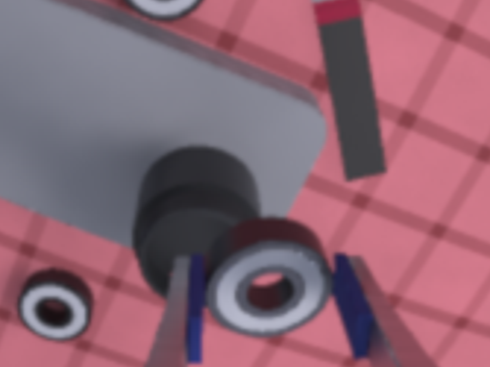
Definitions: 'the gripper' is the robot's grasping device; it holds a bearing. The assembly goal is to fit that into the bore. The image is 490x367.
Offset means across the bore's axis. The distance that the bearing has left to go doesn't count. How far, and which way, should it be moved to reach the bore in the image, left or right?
13 mm left

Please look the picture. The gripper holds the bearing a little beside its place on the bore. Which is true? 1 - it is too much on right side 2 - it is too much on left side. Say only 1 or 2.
1

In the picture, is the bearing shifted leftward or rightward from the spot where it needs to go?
It's shifted rightward.

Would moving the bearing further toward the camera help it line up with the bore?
No

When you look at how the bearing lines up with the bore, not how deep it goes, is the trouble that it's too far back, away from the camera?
No

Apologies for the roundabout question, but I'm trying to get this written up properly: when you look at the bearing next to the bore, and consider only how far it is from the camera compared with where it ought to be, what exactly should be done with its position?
Move it farther from the camera

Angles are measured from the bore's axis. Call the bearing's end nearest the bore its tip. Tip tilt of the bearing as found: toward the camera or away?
As found, the tip is tilted 6.2° toward the camera.

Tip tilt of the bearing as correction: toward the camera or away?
As correction, the tip should be tilted 6.2° away from the camera.

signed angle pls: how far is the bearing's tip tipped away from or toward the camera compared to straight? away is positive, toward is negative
-6.2°
